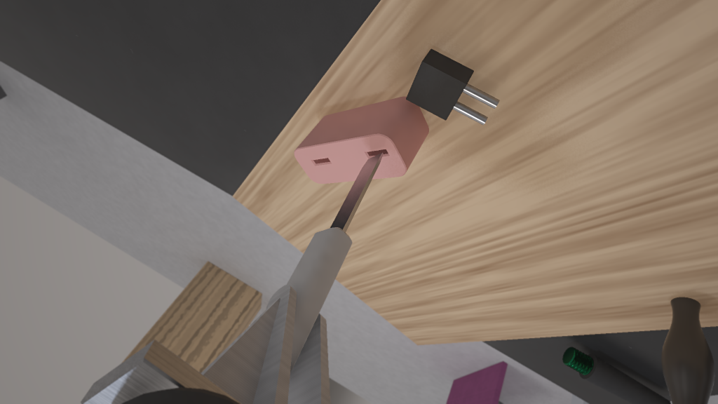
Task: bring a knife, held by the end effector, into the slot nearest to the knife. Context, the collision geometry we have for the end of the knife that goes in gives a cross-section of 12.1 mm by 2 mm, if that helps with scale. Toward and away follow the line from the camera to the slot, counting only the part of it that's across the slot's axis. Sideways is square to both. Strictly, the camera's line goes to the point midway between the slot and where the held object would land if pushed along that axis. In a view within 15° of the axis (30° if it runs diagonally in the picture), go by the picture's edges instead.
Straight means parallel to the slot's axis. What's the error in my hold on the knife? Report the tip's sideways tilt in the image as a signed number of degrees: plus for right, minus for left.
-5°

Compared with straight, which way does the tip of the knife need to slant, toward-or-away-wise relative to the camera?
Toward the camera

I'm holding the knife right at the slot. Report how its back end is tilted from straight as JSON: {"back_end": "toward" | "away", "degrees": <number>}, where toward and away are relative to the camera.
{"back_end": "toward", "degrees": 2}

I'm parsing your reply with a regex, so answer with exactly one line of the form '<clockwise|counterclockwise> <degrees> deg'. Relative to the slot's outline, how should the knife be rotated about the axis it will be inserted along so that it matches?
clockwise 13 deg

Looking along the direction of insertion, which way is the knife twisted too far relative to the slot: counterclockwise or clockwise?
counterclockwise
